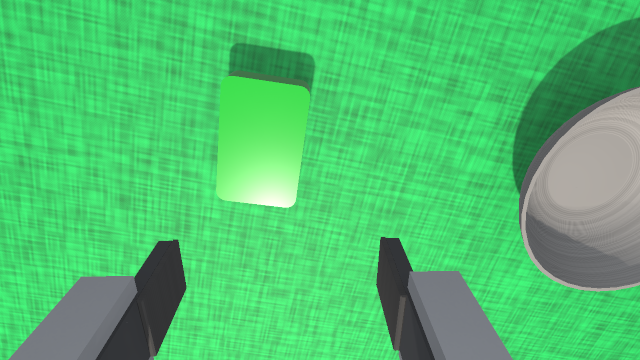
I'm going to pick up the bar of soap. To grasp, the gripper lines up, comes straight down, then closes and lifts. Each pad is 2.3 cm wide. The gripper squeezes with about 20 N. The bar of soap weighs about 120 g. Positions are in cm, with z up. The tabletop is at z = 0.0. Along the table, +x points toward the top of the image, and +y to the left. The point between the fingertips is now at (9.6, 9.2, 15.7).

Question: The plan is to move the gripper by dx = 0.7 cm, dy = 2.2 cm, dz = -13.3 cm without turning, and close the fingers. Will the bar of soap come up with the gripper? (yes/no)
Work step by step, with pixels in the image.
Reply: Open fingertips: (209, 140) and (314, 140)
Their height above the table: 2.3 cm
Way in: clear.
The fingers overlap it by 0.4 cm from their tips.
Width at the pads: 6.2 cm
Once gripped, the pads press on it about 10° from head-on.
Weight: about 120 g
Center of mass: (262, 141), 0.3 cm horizontally from the middle of where it's gripped
The pads can hold that.
Answer: yes

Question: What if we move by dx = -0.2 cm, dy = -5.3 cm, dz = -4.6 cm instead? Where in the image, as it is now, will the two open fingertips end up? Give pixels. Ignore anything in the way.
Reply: (317, 210) and (464, 208)

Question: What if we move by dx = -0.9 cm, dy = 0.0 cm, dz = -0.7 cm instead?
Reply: (191, 271) and (373, 268)

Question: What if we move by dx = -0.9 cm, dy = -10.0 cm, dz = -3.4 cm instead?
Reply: (415, 231) and (565, 230)

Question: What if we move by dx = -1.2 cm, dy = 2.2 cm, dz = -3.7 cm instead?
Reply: (165, 238) and (319, 236)
